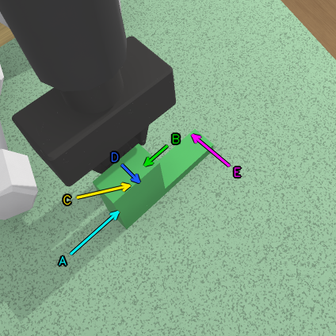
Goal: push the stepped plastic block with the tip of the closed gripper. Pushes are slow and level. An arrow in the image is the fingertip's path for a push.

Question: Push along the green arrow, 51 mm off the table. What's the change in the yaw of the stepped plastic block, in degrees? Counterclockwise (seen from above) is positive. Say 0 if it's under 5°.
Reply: 0
